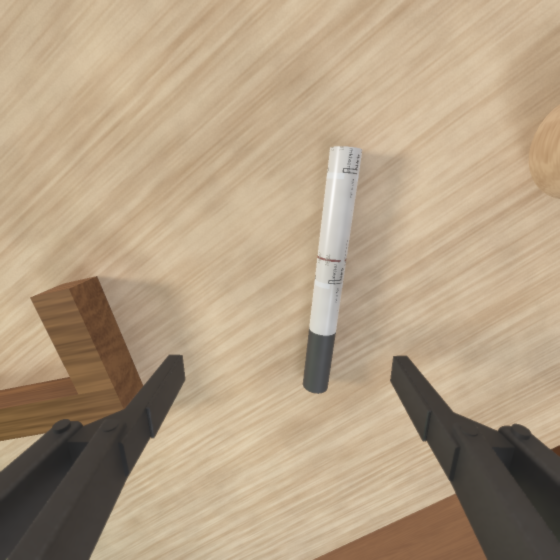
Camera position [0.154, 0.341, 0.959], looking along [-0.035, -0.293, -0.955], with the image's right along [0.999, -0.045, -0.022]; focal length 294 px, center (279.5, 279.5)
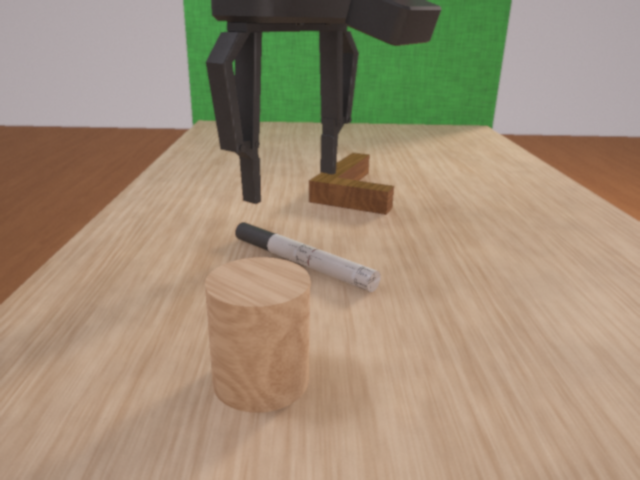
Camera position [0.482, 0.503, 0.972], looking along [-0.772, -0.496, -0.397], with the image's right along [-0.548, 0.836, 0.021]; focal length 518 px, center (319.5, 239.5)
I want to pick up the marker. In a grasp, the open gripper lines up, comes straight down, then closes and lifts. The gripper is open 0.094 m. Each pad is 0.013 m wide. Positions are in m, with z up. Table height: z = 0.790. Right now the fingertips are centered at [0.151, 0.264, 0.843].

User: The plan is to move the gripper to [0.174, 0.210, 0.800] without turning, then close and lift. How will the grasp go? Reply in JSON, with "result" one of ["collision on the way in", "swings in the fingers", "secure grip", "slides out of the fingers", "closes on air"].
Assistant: {"result": "closes on air"}

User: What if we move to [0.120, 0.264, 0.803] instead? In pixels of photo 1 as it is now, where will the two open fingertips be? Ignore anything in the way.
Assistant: [156, 329] and [315, 329]

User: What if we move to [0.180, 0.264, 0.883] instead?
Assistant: [233, 434] and [527, 438]

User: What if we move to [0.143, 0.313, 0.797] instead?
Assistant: [185, 243] and [354, 242]

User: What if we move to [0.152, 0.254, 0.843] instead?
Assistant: [189, 384] and [392, 386]
